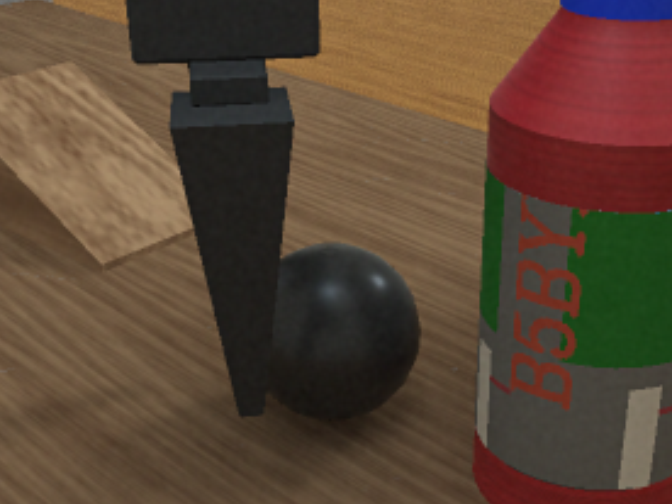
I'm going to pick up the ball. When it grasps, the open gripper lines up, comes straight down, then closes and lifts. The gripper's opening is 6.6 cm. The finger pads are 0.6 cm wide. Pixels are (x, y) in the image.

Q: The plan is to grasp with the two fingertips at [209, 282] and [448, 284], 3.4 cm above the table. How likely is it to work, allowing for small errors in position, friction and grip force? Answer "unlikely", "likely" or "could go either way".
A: could go either way
